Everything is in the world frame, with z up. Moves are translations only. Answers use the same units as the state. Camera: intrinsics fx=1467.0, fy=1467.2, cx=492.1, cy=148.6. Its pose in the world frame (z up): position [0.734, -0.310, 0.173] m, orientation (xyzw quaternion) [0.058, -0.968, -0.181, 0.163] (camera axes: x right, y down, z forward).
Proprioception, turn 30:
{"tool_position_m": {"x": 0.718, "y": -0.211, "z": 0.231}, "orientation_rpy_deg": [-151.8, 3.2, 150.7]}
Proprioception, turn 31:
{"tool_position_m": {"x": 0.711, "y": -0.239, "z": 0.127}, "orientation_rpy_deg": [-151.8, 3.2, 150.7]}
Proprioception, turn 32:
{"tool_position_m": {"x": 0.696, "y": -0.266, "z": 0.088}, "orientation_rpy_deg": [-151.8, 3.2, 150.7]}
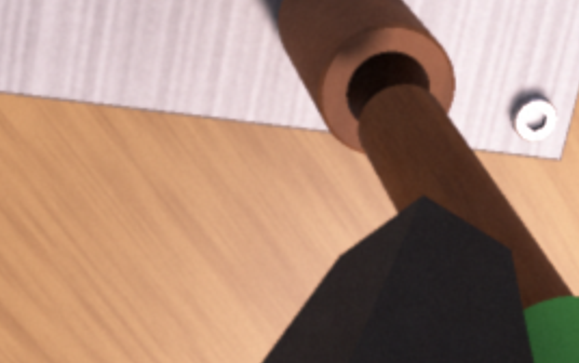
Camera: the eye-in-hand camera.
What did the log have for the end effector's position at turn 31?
{"x": 0.711, "y": -0.239, "z": 0.127}

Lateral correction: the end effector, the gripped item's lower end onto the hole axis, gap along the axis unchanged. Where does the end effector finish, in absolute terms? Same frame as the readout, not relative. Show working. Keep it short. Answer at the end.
Now at {"x": 0.696, "y": -0.266, "z": 0.088}
Move by {"x": -0.001, "y": 0.000, "z": 0.000}
x: 0.696 - 0.001 = 0.695
y: -0.266 + 0.000 = -0.266
z: 0.088 + 0.000 = 0.088
=> {"x": 0.695, "y": -0.266, "z": 0.088}
